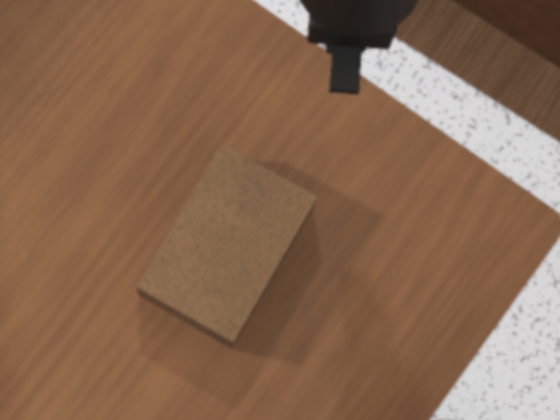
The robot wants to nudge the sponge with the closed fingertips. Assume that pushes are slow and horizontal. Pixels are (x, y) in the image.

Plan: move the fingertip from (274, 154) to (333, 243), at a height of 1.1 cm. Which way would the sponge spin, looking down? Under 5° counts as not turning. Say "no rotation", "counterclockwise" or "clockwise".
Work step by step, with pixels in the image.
In the image, it goes mostly down.
The center of mass is at (227, 246).
The push's line passes right of the center of mass.
Pushing down, right of the center of mass, turns it clockwise.
Answer: clockwise
